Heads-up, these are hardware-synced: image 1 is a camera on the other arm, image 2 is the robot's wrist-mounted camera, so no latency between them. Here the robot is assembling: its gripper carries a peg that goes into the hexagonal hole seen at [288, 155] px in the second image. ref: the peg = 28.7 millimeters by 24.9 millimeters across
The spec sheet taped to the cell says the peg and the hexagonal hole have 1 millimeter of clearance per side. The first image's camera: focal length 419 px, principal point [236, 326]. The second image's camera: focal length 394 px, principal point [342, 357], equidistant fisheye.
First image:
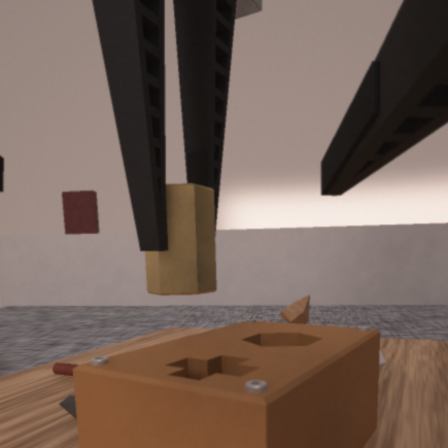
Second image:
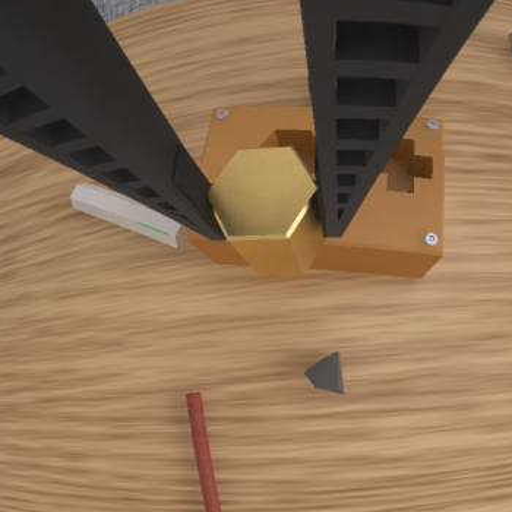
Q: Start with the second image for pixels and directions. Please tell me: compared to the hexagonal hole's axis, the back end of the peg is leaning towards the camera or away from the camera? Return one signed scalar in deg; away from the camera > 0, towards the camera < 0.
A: 0.0

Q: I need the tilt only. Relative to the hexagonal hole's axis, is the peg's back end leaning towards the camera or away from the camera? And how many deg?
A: 0.0°

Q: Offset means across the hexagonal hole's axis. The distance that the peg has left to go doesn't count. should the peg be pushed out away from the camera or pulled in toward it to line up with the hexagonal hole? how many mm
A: pushed out away from the camera, 42 mm

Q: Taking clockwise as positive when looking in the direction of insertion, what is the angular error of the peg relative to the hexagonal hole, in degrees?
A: -4.1°

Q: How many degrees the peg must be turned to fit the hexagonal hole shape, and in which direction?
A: 4.1° clockwise
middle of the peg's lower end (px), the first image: [182, 292]
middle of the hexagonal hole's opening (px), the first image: [281, 339]
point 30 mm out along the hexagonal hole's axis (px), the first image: [281, 258]
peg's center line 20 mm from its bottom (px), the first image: [180, 243]
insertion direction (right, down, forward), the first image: [0.02, 0.99, 0.16]
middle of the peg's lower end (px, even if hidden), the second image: [283, 241]
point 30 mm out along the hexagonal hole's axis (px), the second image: [278, 114]
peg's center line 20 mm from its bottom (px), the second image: [274, 220]
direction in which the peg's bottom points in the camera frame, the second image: [-0.01, 0.01, 1.00]
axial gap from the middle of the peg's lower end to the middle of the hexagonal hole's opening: 17 mm
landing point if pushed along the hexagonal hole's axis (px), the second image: [289, 254]
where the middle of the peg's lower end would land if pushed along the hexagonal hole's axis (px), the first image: [183, 332]

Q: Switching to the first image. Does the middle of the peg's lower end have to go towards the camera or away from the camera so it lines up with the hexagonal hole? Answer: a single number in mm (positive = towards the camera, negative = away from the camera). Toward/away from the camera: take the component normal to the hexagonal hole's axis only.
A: 19

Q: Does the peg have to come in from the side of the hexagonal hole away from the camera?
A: Yes
